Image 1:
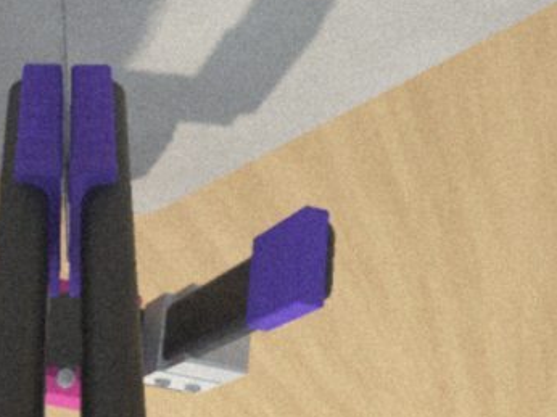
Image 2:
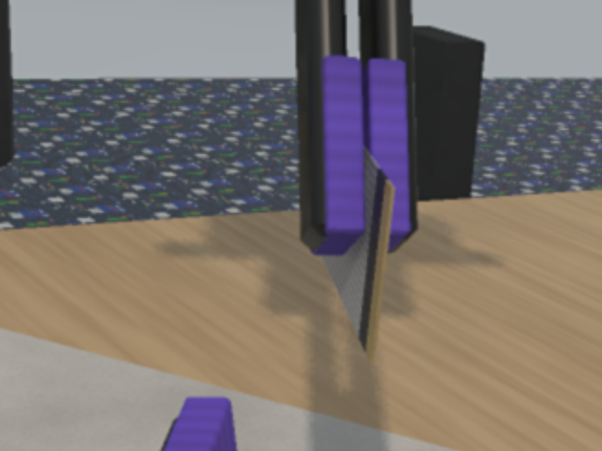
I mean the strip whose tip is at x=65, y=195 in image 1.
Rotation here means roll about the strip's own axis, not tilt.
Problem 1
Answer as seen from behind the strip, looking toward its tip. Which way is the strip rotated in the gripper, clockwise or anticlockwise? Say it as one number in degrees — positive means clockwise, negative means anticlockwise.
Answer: -3

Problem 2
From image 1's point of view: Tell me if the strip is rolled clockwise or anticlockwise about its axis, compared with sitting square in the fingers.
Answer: Anticlockwise
